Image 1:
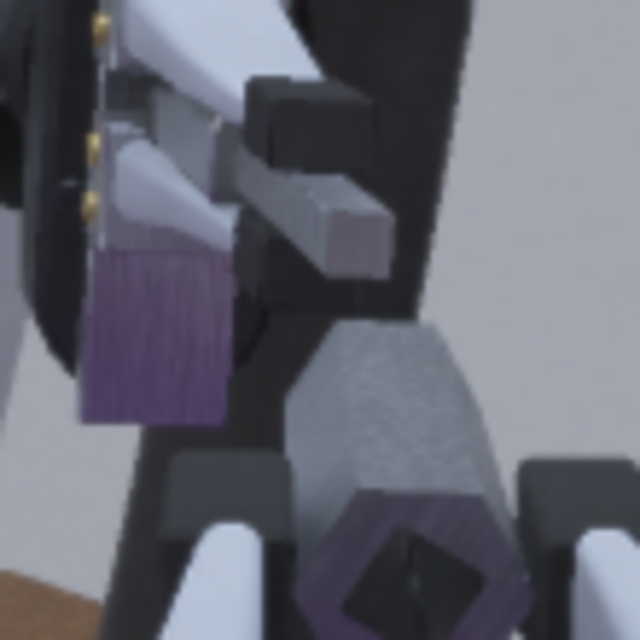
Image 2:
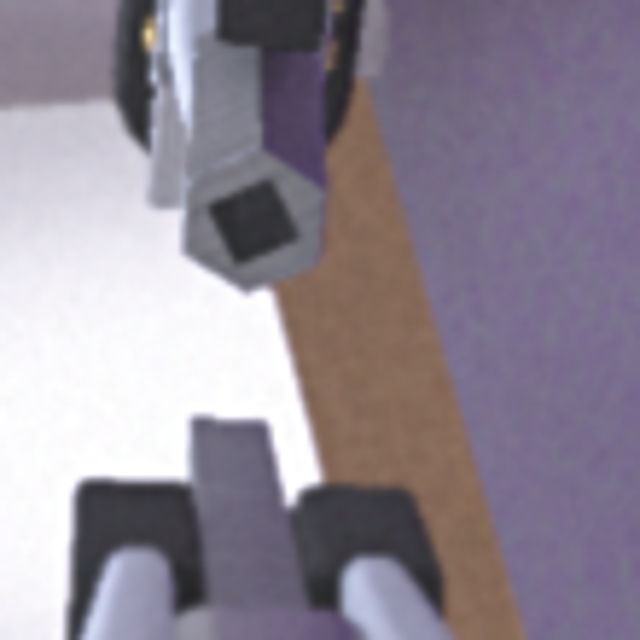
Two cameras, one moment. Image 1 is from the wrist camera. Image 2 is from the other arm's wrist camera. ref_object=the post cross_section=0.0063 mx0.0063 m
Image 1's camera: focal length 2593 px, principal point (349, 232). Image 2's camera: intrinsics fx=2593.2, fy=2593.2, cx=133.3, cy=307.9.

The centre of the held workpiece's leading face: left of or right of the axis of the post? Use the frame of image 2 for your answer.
Right
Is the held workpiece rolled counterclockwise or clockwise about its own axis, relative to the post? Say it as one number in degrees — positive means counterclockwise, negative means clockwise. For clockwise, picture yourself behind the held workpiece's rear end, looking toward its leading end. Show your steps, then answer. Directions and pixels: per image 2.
Across its leading end, its midline runs from (183, 252) to (323, 191)
Matched to the post, that would run from (176, 218) to (330, 226)
So it's rolled about 28° clockwise
Answer: -28
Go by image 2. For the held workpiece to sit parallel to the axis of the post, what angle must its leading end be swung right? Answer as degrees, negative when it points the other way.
5
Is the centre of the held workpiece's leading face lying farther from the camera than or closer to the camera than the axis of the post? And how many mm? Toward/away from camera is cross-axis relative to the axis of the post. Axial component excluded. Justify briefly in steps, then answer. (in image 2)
Image 2: leading end at (253, 222), post at (226, 456)
Image 1: leading end at (382, 403), post at (359, 244)
Let g be the gap along the axis, d the offset away from image 2's camera, and s the offset to the right in image 2
s ≈ 5.8 mm
In image 2 it looks 20.8 mm out along the axis: 0.29 g - 0.96 d + 0.05 s = 20.8
In image 1 it looks 9.2 mm out along the axis: 0.28 g + 0.88 d + 0.38 s = 9.2
Solving: g = 47.3 mm, d = -7.1 mm
Answer: Closer, 7.1 mm
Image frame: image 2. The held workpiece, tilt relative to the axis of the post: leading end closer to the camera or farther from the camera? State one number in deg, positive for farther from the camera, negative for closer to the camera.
9
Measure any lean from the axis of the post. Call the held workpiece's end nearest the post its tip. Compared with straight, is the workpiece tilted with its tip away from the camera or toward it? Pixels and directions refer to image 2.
It's tilted with its tip away from the camera.
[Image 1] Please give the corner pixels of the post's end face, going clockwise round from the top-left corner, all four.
(329, 210), (395, 212), (389, 278), (324, 275)
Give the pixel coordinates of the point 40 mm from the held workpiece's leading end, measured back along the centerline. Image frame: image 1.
(411, 579)
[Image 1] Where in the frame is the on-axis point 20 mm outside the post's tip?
(409, 286)
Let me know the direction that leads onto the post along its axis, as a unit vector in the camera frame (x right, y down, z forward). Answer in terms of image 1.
[-0.21, -0.18, 0.96]
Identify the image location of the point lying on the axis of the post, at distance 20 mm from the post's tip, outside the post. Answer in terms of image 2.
(216, 387)
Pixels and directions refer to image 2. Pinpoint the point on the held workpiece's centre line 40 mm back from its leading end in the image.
(253, 84)
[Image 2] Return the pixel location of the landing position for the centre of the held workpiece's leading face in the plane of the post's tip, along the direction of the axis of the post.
(286, 348)
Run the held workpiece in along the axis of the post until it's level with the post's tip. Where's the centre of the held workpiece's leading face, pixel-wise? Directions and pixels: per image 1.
(269, 282)
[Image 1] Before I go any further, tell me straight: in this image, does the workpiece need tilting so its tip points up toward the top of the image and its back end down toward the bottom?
No
